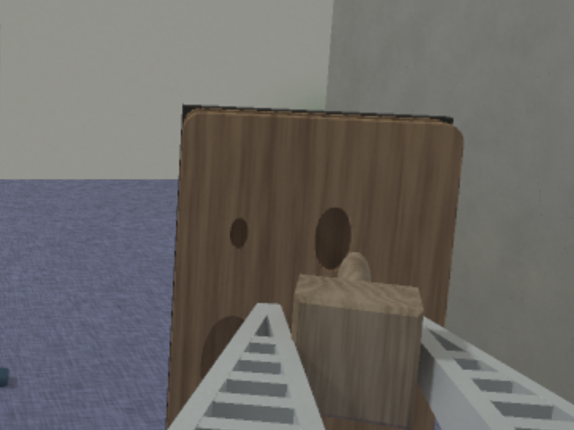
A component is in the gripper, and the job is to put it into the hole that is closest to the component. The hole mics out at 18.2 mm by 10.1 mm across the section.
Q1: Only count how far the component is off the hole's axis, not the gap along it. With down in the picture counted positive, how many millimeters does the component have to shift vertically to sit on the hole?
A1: -3.2 mm
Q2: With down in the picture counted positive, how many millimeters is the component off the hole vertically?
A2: 3.2 mm
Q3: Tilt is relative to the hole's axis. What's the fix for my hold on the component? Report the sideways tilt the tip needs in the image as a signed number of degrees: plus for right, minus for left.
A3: -10°
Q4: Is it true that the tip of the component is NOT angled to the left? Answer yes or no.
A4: yes
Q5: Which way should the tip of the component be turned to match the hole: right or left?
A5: Left
